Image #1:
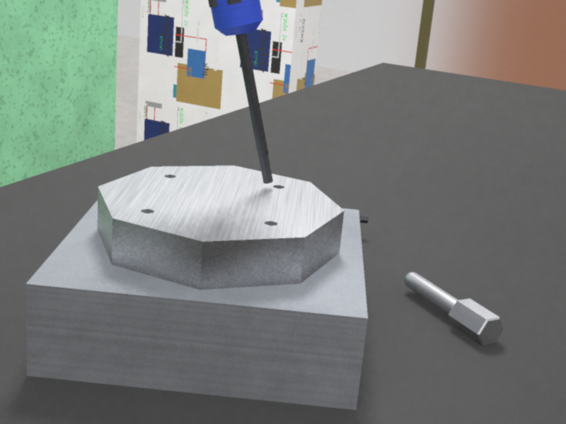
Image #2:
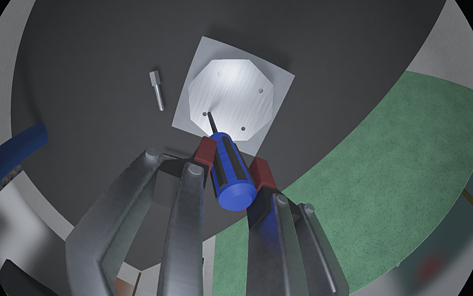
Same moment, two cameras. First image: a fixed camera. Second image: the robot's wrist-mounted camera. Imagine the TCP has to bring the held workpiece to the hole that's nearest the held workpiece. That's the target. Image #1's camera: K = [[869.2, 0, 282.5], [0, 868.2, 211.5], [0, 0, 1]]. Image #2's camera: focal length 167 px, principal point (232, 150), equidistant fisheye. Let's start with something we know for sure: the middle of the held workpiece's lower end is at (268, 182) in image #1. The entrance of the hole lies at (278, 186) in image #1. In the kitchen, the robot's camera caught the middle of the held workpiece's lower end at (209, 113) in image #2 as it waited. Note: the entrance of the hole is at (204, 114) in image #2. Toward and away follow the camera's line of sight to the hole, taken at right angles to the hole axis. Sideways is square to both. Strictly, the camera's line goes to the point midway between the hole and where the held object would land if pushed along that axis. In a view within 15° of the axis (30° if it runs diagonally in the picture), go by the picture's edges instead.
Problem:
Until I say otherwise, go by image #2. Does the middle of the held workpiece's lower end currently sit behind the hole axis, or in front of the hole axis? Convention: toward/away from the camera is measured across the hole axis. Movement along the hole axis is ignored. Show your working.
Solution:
Image #2: leading end at (209, 113), hole at (204, 114)
Image #1: leading end at (268, 182), hole at (278, 186)
Let g be the gap along the axis, d the offset away from image #2's camera, and s the offset to the right in image #2
s ≈ 3.1 mm
In image #2 it looks -2.6 mm out along the axis: 0.28 g + 0.96 d - 0.03 s = -2.6
In image #1 it looks 1.2 mm out along the axis: 0.96 g + 0.29 d + 0.06 s = 1.2
Solving: g = 2.0 mm, d = -3.2 mm
=> In front

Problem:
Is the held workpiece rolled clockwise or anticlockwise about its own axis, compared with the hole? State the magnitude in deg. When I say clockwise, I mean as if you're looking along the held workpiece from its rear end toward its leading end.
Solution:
Can't tell exactly from this view: probably between 30° clockwise and 30° anticlockwise. A closer look or another angle would help.

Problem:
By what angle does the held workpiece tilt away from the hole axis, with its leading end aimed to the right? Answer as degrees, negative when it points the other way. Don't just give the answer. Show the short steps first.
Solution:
Leading end at (209, 113)
50 mm back along its center line: (218, 139)
If it were straight, that would be at (199, 132)
The difference has a component of 20.1 px to the right
At about 1.58 px/mm, that's 20.1 / 1.58 = 12.7 mm
Its rear end leans asin(12.7 / 50) = 15° that way, so its leading end points to the left
=> -15

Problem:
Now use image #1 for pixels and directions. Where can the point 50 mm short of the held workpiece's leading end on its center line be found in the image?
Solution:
(241, 38)

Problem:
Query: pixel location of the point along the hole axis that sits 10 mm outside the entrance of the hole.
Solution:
(281, 159)

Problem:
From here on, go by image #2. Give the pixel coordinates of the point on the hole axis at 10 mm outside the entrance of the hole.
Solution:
(202, 116)

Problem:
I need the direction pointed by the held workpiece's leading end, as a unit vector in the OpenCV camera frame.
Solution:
[-0.24, -0.53, 0.81]

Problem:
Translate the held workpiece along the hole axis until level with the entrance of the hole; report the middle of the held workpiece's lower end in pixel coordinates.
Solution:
(209, 112)

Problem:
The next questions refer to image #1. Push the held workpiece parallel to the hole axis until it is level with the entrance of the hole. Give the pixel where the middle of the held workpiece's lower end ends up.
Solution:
(267, 188)

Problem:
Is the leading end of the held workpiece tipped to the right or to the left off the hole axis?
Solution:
Right

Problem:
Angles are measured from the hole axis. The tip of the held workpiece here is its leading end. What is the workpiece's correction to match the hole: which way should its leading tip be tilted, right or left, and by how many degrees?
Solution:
Left, 15 degrees
